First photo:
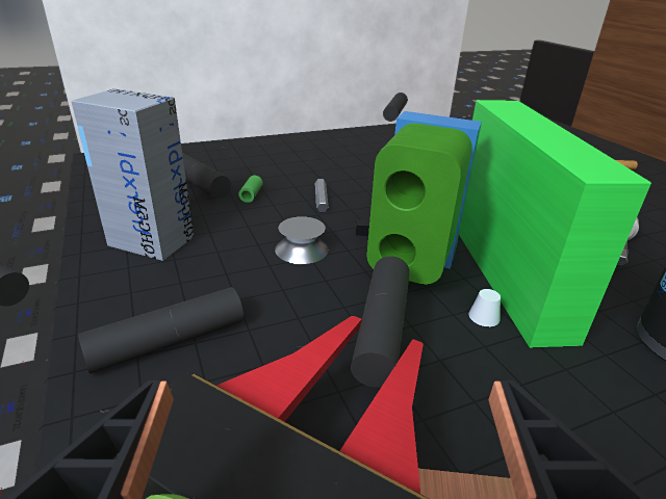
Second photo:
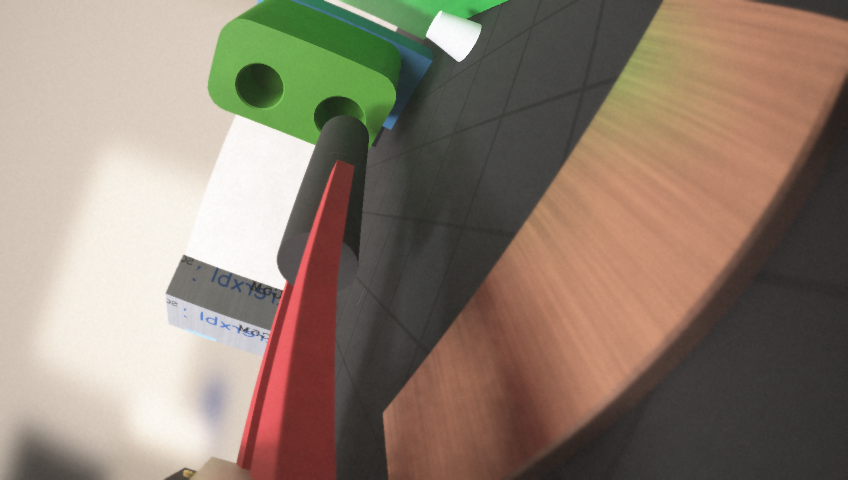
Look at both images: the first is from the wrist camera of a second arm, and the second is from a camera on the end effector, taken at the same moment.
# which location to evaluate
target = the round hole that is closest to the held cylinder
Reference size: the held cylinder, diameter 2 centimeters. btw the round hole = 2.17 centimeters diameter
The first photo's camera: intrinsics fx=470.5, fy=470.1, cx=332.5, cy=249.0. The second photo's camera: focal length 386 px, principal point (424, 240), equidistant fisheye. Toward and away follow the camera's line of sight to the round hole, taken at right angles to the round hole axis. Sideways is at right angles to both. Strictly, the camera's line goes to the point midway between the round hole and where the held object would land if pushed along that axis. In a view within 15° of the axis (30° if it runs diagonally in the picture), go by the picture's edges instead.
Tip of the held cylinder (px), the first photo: (391, 271)
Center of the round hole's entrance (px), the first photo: (396, 251)
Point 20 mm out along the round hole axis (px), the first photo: (387, 269)
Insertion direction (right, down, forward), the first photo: [0.37, -0.48, 0.80]
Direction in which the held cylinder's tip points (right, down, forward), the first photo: [0.20, -0.51, 0.84]
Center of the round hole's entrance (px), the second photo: (339, 119)
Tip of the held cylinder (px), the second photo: (344, 138)
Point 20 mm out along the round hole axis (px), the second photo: (330, 143)
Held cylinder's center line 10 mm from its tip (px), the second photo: (342, 148)
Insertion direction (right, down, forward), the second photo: [0.00, -0.73, 0.69]
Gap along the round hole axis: 14.5 mm
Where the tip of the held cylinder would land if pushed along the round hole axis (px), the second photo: (350, 120)
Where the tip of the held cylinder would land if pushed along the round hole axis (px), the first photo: (398, 258)

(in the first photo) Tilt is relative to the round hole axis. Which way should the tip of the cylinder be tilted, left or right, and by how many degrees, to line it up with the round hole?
Right, 9 degrees

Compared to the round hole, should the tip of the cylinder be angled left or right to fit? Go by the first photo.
Right.

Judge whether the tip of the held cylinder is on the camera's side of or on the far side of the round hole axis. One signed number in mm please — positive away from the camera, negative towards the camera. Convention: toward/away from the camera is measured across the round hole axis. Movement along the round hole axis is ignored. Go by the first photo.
+3.8

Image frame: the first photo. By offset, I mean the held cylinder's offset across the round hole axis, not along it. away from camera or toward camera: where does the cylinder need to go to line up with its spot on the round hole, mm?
toward camera, 3.8 mm
